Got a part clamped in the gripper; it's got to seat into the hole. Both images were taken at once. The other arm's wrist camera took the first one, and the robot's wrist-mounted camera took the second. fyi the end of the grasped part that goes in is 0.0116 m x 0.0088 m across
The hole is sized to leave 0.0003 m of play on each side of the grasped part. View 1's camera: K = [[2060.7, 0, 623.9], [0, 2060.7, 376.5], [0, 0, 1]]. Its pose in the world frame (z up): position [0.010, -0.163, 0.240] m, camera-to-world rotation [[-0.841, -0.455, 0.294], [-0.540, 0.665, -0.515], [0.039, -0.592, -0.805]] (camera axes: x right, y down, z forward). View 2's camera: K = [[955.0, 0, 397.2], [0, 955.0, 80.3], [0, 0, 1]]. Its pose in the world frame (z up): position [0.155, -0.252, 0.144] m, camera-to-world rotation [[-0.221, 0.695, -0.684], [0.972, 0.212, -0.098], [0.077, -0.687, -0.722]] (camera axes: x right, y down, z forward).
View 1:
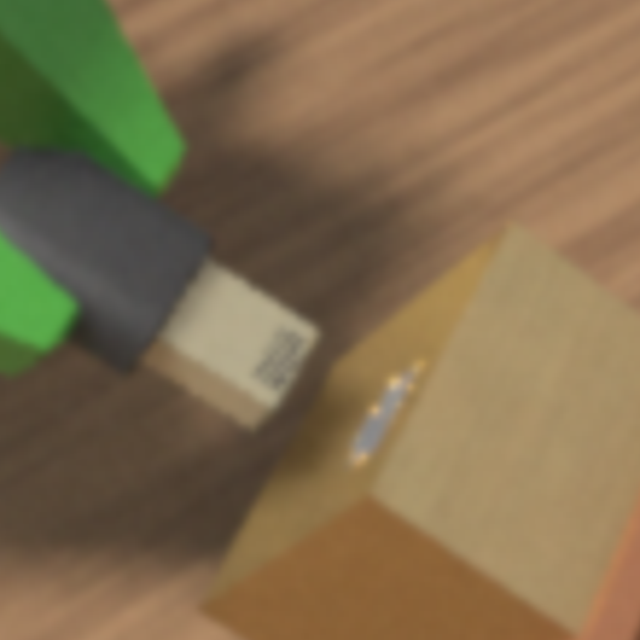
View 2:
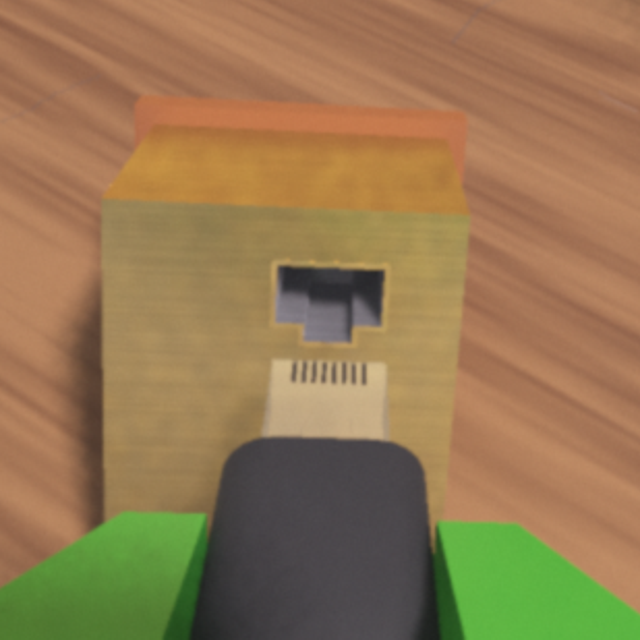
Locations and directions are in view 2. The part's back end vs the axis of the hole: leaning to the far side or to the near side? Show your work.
If it were straight, the part would be seen about 32° from end-on
It's seen about 36° from end-on
Its back end leans 36 - 32 = 4° to the far side, so its leading end points to the near side
=> Far side
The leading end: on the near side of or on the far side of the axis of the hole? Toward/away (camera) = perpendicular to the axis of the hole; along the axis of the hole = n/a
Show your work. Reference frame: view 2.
View 2: leading end at (328, 387), hole at (330, 296)
View 1: leading end at (287, 381), hole at (383, 416)
Let g be the gap along the axis, d the offset away from view 2's camera, and s the offset to the right in view 2
s ≈ 0.4 mm
In view 2 it looks 9.2 mm out along the axis: 0.45 g + 0.89 d = 9.2
In view 1 it looks 11.1 mm out along the axis: 0.98 g + 0.17 d - 0.11 s = 11.1
Solving: g = 10.5 mm, d = 5.0 mm
=> Far side
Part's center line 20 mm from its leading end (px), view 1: (134, 284)
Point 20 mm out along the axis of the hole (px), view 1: (236, 314)
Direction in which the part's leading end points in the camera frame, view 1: [0.81, 0.54, 0.23]
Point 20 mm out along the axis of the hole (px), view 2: (324, 396)
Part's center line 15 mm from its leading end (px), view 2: (323, 491)
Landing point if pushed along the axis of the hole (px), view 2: (330, 336)
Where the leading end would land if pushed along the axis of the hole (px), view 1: (362, 433)
